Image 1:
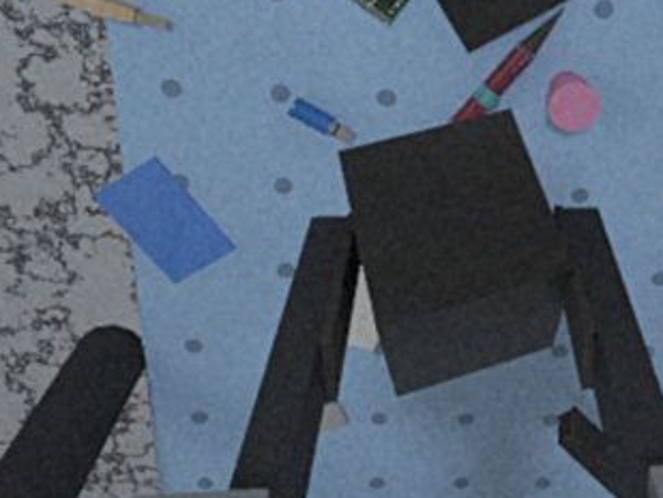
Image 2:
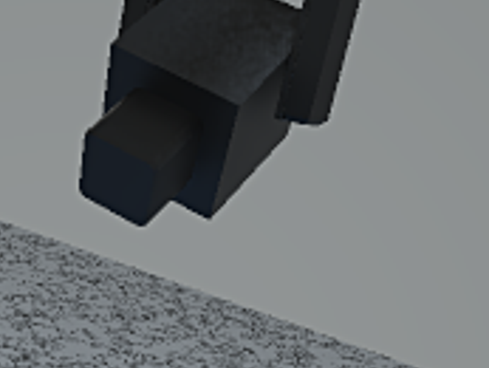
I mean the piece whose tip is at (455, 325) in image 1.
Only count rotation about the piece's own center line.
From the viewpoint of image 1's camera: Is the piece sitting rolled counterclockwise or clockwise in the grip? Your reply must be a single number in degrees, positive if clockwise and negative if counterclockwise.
-15
